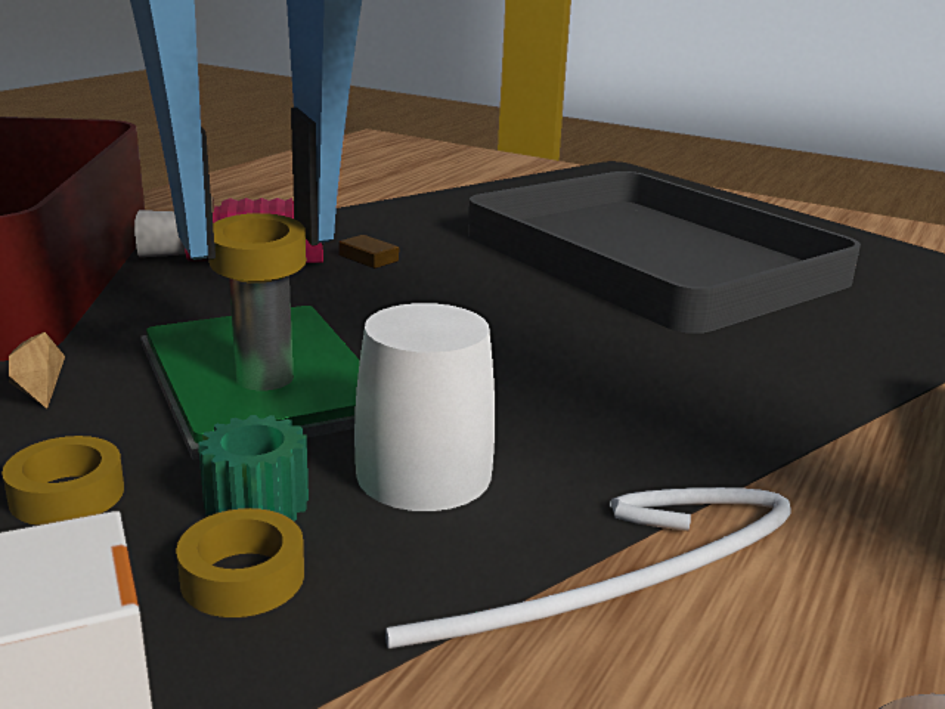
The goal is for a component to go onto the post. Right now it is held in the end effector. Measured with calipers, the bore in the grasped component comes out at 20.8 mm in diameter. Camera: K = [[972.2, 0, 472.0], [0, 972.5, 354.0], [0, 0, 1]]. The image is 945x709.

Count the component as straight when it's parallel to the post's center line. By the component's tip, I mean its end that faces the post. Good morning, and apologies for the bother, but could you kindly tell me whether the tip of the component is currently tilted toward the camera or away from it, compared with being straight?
Away

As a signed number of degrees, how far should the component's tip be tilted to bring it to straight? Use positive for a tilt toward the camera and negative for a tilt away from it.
+4°
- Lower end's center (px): x=258, y=261
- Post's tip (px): x=259, y=272
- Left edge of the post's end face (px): x=228, y=273
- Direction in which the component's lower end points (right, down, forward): [-0.05, 0.87, 0.49]
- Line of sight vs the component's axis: 66°
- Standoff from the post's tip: 3.6 mm
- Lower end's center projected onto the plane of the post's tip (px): x=258, y=272
